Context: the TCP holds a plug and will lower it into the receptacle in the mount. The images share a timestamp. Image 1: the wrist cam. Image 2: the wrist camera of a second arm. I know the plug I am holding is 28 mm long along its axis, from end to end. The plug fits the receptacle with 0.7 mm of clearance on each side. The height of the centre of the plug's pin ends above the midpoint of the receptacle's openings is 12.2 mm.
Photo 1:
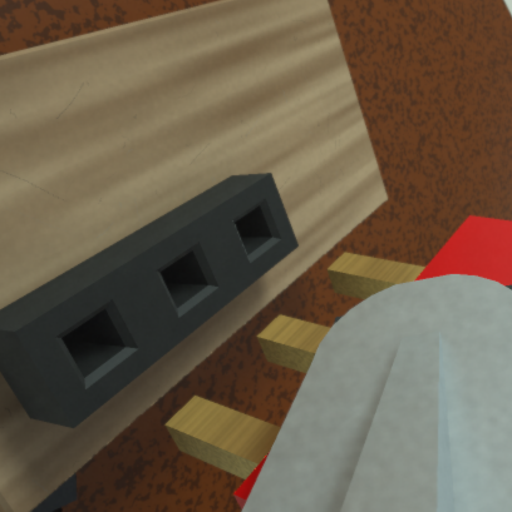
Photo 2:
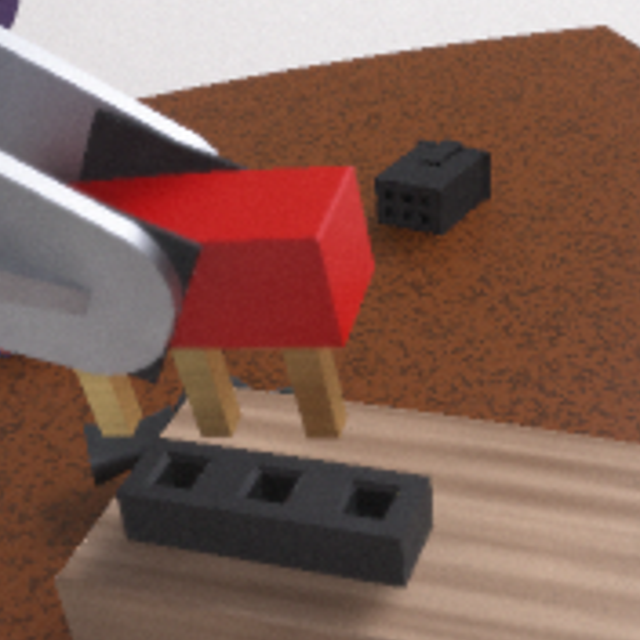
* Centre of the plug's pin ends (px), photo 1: (273, 337)
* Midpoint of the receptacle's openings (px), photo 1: (189, 279)
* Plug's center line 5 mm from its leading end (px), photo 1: (308, 347)
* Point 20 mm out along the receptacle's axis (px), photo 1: (323, 284)
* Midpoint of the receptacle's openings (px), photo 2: (270, 483)
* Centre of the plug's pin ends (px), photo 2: (221, 426)
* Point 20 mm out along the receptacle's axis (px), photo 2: (249, 339)
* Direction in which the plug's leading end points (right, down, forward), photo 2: [0.19, 0.64, 0.74]
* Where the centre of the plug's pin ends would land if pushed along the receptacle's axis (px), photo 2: (236, 512)
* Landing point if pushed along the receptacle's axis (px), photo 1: (196, 330)
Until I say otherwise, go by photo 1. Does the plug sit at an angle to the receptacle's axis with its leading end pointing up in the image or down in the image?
Up
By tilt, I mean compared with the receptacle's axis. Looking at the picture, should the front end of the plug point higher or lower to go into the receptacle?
lower
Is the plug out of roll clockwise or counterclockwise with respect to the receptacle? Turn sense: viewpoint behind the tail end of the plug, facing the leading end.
Counterclockwise
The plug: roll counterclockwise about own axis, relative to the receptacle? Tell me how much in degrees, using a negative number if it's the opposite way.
+5
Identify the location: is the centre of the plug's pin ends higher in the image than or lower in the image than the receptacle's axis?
Lower
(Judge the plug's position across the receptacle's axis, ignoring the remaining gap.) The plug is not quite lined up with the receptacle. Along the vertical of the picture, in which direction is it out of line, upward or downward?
Downward
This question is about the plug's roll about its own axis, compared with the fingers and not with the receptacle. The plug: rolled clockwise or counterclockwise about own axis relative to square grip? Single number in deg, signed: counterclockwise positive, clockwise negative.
0
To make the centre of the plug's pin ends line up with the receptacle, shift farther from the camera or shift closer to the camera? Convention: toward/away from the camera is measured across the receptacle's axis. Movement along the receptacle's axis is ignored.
Closer
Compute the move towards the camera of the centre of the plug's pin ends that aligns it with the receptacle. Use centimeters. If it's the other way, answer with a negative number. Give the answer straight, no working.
+0.2
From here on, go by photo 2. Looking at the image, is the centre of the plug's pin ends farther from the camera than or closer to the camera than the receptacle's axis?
Closer
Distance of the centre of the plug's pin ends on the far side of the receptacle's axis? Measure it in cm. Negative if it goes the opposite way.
-0.4
